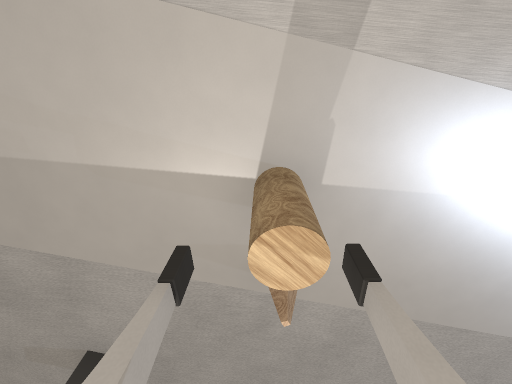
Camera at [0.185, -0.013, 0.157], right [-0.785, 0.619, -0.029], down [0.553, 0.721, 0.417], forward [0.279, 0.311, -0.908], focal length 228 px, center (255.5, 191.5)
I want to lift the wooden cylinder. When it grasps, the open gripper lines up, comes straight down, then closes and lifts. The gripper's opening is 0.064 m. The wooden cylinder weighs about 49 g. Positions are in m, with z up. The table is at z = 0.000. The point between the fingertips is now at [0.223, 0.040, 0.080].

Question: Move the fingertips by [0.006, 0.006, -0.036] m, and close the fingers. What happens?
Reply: It's held firmly, and lifts cleanly.

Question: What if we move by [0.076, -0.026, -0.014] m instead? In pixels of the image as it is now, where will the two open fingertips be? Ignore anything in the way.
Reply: [66, 274] and [182, 274]

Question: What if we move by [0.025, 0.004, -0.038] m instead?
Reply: [185, 238] and [289, 237]

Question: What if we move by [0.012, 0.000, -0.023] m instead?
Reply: [188, 238] and [308, 237]

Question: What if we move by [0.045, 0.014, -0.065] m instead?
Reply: [188, 238] and [272, 237]

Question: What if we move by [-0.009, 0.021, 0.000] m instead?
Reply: [239, 276] and [385, 275]

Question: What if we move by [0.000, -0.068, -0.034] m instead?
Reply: [110, 117] and [245, 112]
